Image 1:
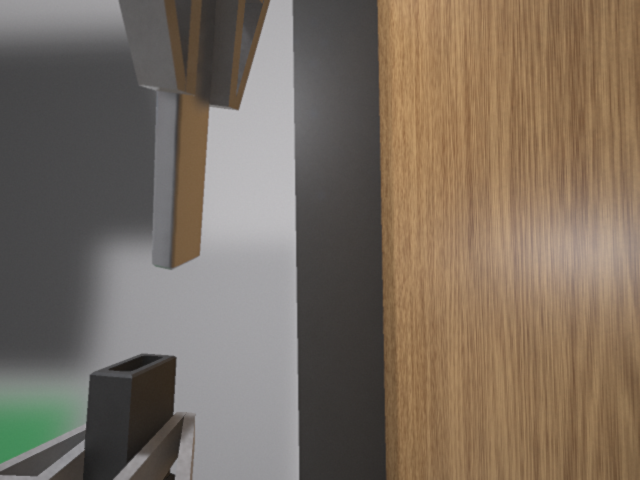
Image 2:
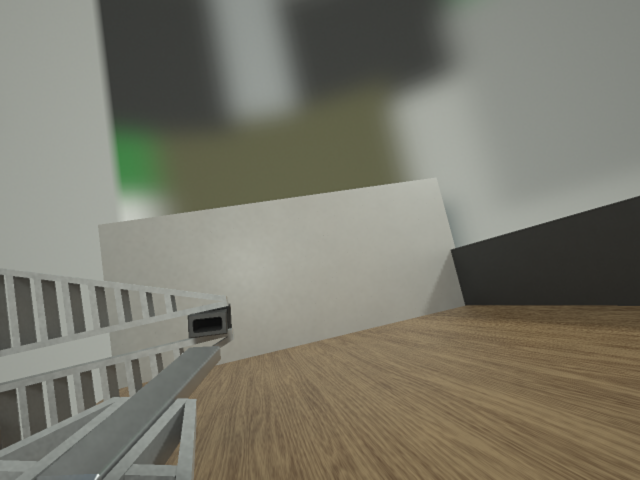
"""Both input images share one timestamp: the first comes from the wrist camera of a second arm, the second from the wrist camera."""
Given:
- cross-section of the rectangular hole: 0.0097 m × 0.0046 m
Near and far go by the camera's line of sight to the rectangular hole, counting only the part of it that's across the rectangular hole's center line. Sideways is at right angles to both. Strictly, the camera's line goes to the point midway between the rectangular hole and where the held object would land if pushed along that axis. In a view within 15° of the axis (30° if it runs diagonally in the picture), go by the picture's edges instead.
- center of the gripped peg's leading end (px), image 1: (177, 261)
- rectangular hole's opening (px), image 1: (137, 362)
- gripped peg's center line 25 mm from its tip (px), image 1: (184, 118)
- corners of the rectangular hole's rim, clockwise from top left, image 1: (105, 370), (143, 355), (165, 356), (130, 372)
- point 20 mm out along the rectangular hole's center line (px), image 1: (144, 252)
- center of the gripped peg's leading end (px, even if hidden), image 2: (205, 353)
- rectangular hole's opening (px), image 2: (207, 324)
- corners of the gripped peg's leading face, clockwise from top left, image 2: (190, 348), (218, 347), (219, 358), (191, 359)
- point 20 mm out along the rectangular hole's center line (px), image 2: (203, 330)
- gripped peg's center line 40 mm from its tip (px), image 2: (118, 440)
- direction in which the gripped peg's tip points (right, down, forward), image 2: [0.02, -0.03, 1.00]
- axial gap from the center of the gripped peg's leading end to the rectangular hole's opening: 19 mm
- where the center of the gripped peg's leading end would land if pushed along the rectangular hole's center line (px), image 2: (209, 344)
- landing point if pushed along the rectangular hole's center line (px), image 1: (171, 365)

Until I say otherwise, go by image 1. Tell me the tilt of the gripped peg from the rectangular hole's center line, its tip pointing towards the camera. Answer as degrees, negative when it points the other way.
-19.3

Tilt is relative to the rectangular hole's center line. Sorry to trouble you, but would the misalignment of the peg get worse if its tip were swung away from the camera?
Yes

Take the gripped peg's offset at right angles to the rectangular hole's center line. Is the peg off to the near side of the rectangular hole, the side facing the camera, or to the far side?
near

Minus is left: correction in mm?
-6 mm

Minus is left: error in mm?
6 mm

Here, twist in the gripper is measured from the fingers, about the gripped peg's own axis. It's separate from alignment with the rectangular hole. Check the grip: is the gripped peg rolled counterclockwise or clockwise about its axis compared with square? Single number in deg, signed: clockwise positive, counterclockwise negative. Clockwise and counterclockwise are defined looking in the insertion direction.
-4.3

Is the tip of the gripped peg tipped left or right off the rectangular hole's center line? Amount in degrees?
right, 1.3 degrees

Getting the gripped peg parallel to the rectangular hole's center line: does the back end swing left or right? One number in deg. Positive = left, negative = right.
-1.3

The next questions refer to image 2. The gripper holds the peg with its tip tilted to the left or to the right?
The tip is tilted to the right.

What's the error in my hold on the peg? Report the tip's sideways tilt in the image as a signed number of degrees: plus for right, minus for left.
15.6°
